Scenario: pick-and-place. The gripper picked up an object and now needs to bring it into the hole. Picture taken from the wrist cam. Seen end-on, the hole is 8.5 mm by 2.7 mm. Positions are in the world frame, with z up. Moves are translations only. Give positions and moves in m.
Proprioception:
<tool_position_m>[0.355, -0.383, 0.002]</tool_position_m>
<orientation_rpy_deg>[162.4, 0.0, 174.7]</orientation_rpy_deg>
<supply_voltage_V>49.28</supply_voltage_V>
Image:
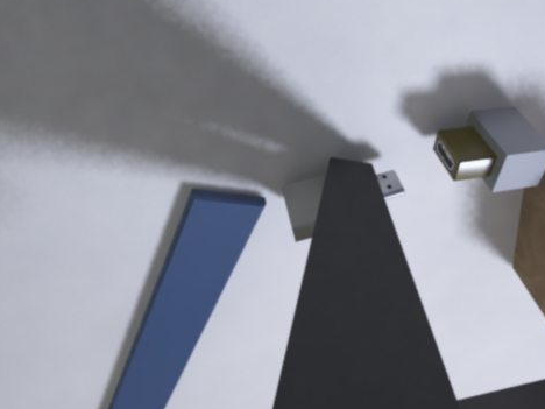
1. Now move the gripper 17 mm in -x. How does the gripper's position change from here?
[-0.017, 0.000, 0.000]
